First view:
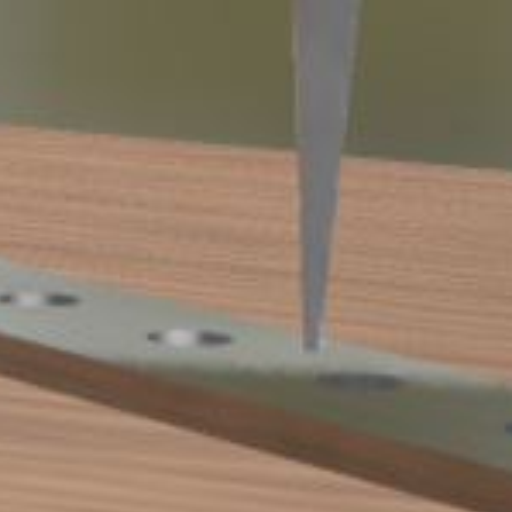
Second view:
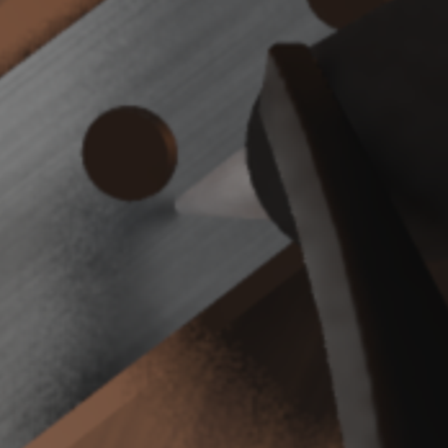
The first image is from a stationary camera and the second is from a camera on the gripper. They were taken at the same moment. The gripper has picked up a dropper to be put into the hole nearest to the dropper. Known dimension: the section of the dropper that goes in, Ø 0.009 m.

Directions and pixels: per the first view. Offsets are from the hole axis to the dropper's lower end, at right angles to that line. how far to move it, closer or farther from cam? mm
farther, 4.7 mm
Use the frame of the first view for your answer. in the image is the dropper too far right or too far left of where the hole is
too far left
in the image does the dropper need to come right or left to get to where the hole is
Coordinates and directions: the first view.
right
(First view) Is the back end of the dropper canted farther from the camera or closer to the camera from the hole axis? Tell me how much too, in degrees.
Farther, 1 degree
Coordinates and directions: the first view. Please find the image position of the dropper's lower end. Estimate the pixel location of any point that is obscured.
[310, 349]
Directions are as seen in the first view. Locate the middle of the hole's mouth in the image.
[360, 381]
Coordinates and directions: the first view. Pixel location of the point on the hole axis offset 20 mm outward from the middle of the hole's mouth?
[369, 182]
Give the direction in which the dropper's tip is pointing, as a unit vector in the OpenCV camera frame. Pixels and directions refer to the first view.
[-0.05, 0.99, 0.09]
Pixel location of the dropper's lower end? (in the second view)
[184, 205]
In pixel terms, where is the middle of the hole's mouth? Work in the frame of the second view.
[129, 153]
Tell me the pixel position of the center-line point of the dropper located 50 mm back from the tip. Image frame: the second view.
[335, 158]
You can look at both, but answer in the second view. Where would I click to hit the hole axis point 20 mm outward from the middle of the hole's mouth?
[170, 131]
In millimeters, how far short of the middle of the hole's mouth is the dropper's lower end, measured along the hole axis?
3.8 mm
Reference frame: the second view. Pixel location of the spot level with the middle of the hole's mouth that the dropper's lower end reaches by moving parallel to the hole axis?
[176, 207]
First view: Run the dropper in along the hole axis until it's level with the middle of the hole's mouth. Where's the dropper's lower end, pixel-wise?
[308, 387]
